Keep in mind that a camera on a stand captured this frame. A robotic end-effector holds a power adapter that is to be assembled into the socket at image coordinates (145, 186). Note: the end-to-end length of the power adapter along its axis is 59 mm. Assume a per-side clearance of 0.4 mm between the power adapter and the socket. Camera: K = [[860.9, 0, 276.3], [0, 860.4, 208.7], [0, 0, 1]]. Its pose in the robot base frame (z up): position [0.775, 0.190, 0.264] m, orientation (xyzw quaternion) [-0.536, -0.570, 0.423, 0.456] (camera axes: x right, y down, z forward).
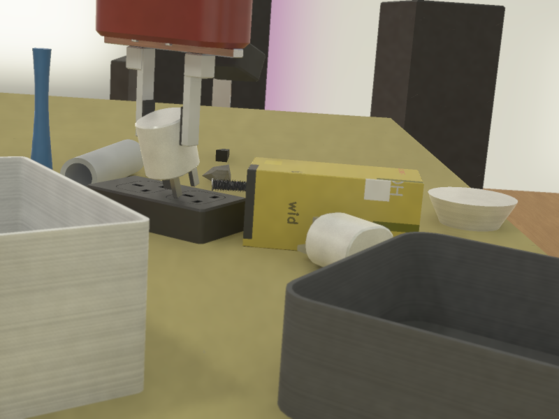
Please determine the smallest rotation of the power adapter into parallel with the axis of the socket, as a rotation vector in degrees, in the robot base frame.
[-11, -12, 0]

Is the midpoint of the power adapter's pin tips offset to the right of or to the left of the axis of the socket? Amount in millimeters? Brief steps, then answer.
Leading end at (177, 189), socket at (145, 186)
Gap along the axis ≈ 3.4 mm
Pushed straight in, it lands at (176, 193)
Its miss has a component of 31.7 px to the right
Scale that way ≈ 1.29 px/mm
Offset = 31.7 / 1.29 = 24.6 mm
Answer: Right, 24.6 mm

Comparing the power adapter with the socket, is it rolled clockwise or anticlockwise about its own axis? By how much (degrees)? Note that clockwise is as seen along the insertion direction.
Clockwise, 1 degree

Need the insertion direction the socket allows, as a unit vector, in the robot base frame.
[0.00, 0.00, -1.00]

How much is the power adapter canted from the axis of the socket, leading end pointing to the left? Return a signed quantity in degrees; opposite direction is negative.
-13

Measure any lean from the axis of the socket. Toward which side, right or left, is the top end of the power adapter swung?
left

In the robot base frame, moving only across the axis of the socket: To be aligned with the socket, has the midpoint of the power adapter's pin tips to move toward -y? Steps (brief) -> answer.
Move to the right ≈ -24.6 mm, along [-0.13, 0.99, 0.00]
Move away from the viewer ≈ 21.8 mm, along [-0.99, -0.13, 0.00]
y: -24.6 × 0.99 + 21.8 × -0.13 = -27.2 mm
Answer: Yes

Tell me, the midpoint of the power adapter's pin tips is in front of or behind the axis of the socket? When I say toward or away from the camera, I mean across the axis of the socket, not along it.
In front

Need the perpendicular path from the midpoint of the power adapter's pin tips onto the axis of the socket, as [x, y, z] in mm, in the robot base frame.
[-18.4, -27.2, 0.0]

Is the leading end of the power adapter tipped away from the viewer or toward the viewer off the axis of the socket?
Away

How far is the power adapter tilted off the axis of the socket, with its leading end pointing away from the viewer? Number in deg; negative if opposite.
10
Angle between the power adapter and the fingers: 16 degrees
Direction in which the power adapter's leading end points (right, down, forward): [0.13, 0.90, 0.41]
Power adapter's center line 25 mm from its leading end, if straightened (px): (178, 157)
